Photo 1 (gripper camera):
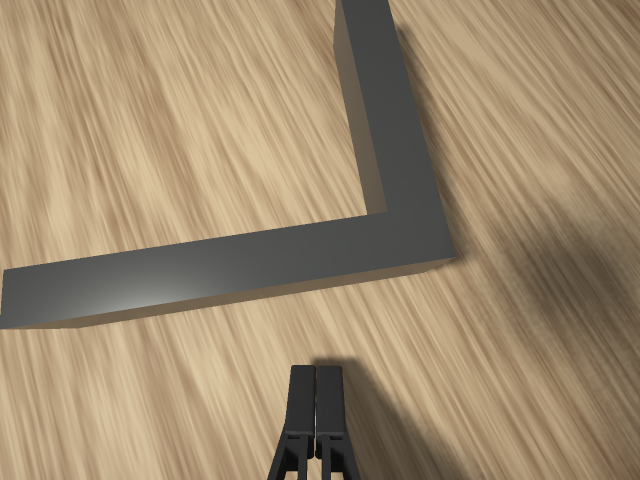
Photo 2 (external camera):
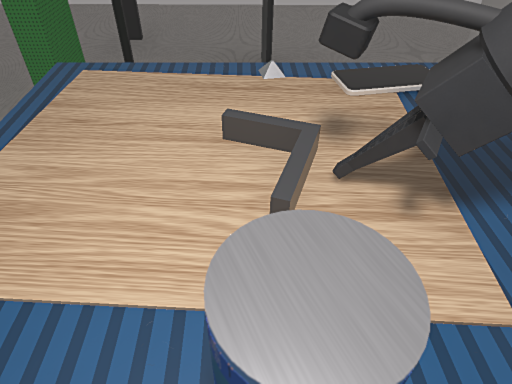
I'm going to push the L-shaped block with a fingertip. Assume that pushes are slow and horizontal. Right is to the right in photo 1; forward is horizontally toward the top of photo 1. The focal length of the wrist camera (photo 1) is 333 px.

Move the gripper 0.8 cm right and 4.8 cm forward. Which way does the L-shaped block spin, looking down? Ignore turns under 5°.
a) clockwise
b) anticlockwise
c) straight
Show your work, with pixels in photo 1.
The push goes from (316, 376) to (341, 224).
In photo 1, it goes mostly up.
The center of mass is at (302, 199). Projected to the push's height, it's at (303, 205).
The push's line passes right of the center of mass.
Pushing up, right of the center of mass, turns it counterclockwise.
Answer: b

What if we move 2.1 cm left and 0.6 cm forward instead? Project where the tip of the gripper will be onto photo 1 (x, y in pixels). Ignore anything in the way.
(247, 356)
